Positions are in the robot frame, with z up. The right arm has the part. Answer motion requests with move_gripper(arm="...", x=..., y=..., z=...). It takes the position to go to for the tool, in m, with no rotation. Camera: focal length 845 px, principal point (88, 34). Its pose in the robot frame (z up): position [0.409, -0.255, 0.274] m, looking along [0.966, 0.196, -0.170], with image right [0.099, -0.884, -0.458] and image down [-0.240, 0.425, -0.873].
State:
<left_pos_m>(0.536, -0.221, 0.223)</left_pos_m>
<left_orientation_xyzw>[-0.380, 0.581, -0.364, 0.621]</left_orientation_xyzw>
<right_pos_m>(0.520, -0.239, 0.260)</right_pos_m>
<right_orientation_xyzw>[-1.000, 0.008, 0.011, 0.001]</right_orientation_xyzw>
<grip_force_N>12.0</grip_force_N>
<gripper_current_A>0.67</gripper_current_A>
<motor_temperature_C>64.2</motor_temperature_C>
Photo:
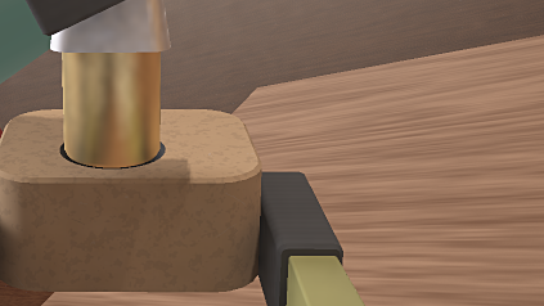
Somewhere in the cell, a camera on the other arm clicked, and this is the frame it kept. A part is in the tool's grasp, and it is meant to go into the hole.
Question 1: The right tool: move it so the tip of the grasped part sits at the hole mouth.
move_gripper(arm="right", x=0.531, y=-0.237, z=0.257)
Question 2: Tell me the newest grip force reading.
12.0 N
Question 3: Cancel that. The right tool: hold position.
move_gripper(arm="right", x=0.520, y=-0.239, z=0.260)
